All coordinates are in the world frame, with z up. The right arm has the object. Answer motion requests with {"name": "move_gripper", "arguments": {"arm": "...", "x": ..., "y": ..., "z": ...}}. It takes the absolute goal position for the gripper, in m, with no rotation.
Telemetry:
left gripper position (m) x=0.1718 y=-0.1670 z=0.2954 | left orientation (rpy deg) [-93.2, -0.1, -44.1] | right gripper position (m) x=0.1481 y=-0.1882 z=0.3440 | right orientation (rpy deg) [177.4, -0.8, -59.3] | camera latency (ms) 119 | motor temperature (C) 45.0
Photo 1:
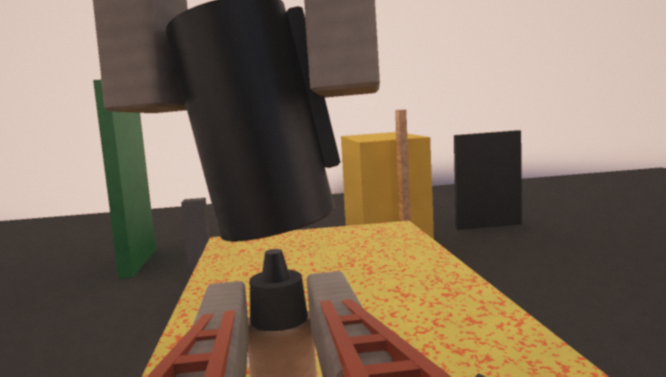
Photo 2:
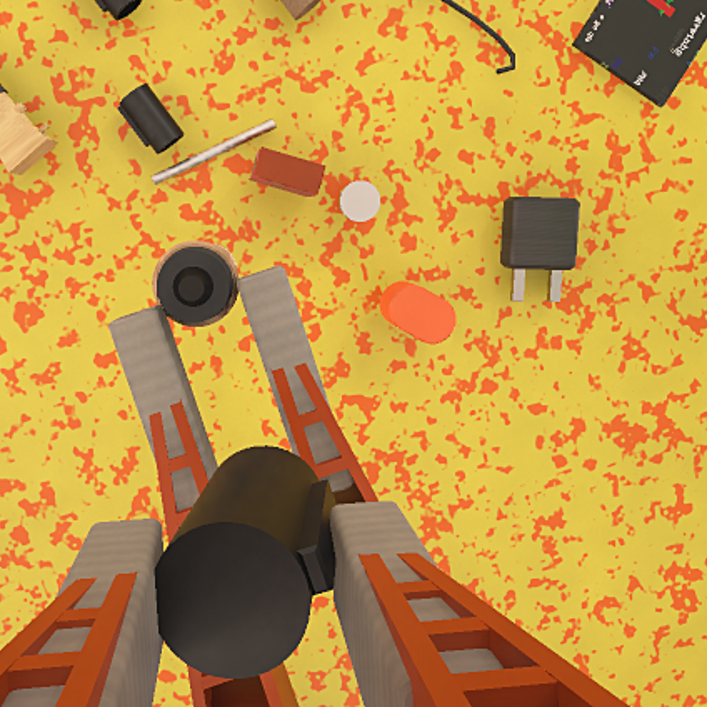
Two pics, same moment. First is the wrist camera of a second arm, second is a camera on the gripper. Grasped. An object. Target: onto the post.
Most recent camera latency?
119 ms
